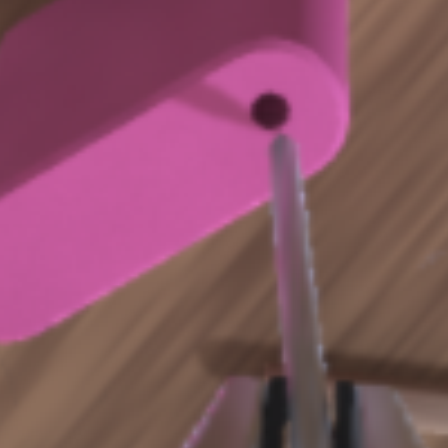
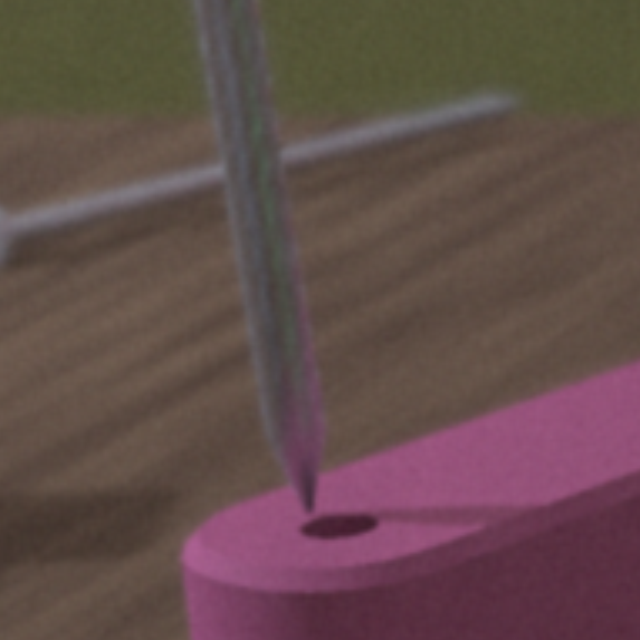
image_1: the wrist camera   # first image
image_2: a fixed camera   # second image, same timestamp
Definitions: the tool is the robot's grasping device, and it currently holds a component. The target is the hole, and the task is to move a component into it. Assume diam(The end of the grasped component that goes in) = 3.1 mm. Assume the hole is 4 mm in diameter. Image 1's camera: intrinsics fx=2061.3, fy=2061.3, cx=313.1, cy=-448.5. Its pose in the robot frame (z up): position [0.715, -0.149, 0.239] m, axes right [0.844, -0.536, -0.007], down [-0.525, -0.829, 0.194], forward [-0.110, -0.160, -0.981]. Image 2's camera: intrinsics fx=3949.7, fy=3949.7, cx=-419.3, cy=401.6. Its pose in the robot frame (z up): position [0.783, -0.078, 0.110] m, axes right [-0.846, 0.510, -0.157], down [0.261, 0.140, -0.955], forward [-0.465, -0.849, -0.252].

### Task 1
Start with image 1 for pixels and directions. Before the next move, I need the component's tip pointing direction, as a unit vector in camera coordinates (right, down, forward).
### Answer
[-0.05, -0.07, 1.00]

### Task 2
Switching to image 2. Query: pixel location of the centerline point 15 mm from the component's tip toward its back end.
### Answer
x=264, y=240

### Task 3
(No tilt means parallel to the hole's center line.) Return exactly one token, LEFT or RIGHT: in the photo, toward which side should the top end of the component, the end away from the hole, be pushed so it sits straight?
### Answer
RIGHT

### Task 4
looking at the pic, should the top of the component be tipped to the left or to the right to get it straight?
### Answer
right

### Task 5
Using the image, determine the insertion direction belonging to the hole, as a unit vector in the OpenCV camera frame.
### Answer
[0.16, 0.95, 0.25]

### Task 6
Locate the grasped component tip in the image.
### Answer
x=309, y=511

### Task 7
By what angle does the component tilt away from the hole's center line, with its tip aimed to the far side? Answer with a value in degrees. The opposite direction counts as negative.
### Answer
8

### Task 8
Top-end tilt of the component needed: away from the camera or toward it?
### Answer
The top end needs tilting 8° away from the camera.

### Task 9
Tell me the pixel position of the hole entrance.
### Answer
x=339, y=526

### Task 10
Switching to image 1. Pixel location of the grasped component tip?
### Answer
x=281, y=135

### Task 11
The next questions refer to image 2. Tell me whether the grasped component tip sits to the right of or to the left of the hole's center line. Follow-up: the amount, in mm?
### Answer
1.4 mm left

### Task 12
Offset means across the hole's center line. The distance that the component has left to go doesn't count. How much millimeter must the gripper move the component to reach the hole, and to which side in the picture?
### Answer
1.4 mm to the right

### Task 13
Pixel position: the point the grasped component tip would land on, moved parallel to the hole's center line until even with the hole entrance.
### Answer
x=309, y=515

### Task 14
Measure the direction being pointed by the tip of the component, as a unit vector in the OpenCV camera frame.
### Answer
[0.21, 0.91, 0.37]

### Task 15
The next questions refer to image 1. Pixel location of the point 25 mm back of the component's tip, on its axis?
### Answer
x=291, y=234

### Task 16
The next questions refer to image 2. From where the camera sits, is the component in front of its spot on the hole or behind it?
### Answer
behind

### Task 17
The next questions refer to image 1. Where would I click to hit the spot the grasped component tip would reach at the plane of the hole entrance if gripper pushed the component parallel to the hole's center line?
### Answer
x=281, y=134

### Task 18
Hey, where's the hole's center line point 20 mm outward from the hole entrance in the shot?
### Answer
x=264, y=213

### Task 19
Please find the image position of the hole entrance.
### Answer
x=270, y=111

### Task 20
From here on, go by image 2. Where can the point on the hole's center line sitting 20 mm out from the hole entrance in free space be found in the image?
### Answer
x=294, y=139

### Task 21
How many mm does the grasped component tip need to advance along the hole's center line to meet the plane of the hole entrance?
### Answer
0.2 mm

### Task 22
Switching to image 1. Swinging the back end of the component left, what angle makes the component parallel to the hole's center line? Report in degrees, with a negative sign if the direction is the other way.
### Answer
3

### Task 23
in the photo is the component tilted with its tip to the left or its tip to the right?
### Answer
left
